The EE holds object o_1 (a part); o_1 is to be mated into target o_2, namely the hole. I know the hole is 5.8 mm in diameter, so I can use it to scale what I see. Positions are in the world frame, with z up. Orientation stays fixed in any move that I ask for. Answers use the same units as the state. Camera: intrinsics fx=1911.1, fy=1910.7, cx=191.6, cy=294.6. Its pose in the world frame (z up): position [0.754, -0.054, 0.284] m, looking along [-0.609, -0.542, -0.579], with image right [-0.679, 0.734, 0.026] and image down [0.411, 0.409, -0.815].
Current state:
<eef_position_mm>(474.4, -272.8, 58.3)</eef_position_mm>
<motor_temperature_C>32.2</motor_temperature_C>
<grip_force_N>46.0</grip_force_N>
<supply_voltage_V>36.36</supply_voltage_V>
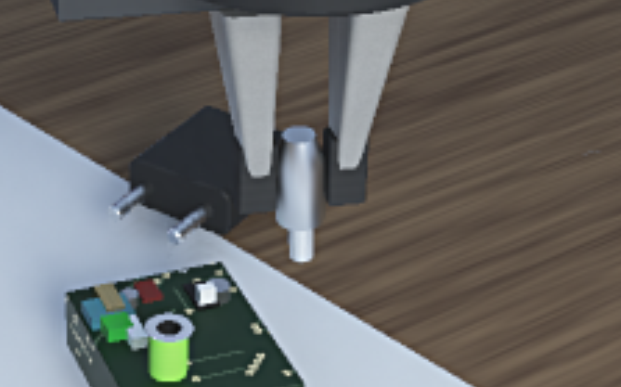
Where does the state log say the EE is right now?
(474.4, -272.8, 58.3)
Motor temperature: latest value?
32.2 C
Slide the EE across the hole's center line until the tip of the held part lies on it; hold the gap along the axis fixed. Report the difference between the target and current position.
(25.2, -16.6, 0.0)
